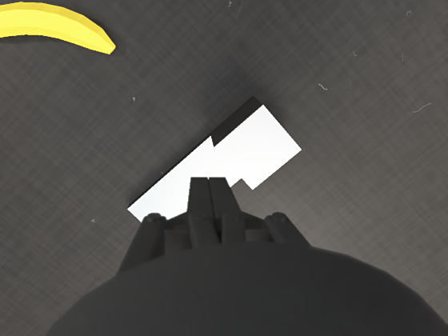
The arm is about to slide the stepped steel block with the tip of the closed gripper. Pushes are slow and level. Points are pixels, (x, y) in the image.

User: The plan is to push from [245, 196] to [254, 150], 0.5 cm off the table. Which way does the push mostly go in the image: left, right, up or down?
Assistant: up

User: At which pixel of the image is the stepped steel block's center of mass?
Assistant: [230, 157]

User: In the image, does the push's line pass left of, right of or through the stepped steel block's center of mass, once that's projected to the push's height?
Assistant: Right of it

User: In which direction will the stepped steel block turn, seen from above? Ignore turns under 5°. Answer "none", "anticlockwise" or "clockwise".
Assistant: anticlockwise
